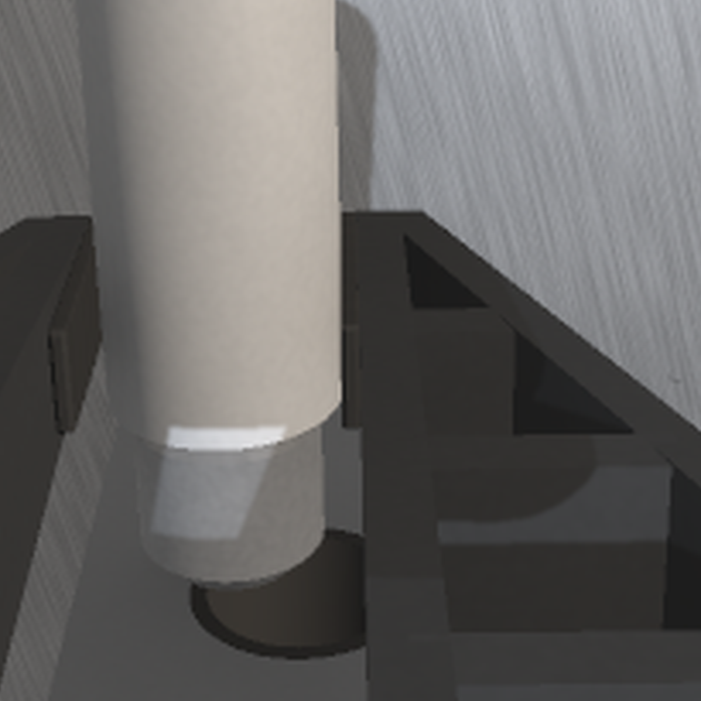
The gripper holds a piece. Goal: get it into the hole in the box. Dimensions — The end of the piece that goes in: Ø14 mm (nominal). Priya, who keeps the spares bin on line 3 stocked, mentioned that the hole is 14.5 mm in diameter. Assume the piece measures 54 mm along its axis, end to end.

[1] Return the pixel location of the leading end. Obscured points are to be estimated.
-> (234, 553)
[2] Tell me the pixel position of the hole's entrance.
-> (302, 589)
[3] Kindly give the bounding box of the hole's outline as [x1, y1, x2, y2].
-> [207, 537, 397, 647]
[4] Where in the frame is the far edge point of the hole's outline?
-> (298, 537)
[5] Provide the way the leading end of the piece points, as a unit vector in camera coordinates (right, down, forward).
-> [0.03, 0.93, 0.36]
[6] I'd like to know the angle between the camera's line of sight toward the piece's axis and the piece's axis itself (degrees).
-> 57°
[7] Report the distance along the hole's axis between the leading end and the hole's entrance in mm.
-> 2.1 mm
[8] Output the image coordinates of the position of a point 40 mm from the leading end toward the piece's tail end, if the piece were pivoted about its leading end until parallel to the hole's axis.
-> (208, 52)
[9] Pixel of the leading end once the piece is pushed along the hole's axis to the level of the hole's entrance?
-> (235, 575)
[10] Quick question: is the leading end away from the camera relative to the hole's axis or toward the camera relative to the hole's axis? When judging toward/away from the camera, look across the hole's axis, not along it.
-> Away
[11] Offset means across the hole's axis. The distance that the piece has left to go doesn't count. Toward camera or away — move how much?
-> 2.3 mm toward the camera.
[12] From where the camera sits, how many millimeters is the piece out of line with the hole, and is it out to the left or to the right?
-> 5.1 mm, to the left
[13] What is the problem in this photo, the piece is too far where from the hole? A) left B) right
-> A
